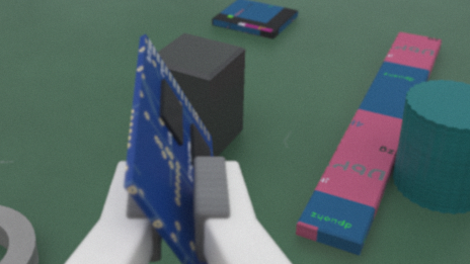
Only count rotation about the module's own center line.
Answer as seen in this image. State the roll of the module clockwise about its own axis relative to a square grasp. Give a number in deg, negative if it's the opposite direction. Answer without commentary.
-28
